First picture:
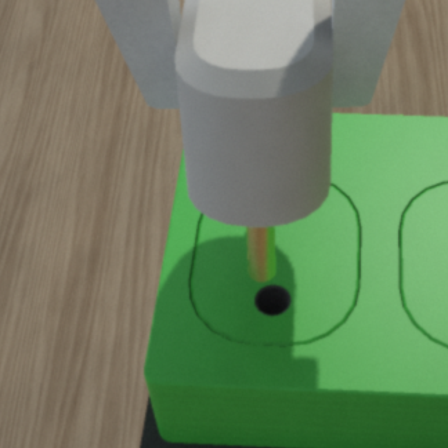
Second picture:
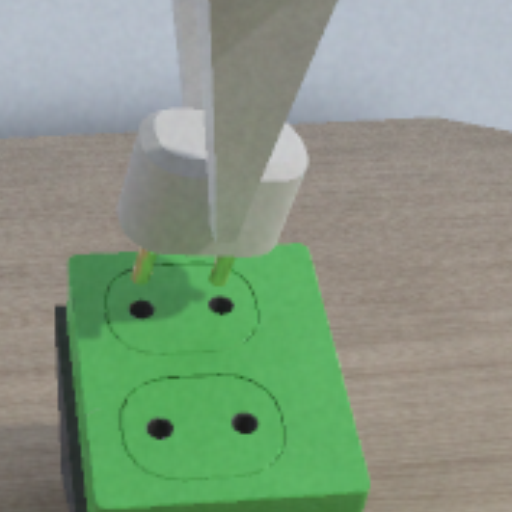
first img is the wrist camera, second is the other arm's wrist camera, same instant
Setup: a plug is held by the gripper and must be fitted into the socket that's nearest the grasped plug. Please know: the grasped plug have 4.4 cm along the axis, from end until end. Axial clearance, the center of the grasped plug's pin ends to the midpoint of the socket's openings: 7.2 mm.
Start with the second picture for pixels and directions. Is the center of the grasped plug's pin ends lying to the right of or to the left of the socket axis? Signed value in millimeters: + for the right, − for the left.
-1
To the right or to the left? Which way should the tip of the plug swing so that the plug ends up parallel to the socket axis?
right
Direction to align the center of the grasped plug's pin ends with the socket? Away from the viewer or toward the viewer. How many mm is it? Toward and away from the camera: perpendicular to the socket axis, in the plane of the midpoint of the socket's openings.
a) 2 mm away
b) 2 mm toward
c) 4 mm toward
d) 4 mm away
b
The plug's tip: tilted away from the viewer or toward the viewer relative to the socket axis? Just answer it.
toward
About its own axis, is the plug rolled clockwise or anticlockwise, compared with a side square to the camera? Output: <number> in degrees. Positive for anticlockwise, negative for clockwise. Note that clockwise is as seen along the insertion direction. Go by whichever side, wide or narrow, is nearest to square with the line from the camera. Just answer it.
24.1
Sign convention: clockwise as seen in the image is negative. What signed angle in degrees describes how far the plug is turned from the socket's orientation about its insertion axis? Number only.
3.4
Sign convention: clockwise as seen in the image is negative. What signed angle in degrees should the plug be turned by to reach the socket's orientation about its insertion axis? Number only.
-3.4
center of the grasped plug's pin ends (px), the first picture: (263, 232)
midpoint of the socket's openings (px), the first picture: (276, 253)
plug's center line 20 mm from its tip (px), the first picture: (260, 140)
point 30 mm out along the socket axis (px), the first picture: (270, 139)
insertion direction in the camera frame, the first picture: [0.01, 0.66, 0.75]
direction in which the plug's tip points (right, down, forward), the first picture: [0.00, 0.78, 0.62]
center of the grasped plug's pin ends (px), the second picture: (178, 280)
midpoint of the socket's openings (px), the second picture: (181, 307)
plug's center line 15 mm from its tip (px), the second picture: (193, 235)
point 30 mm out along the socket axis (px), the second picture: (190, 215)
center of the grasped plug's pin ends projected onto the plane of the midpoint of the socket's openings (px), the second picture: (176, 301)
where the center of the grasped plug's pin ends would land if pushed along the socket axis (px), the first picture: (265, 257)
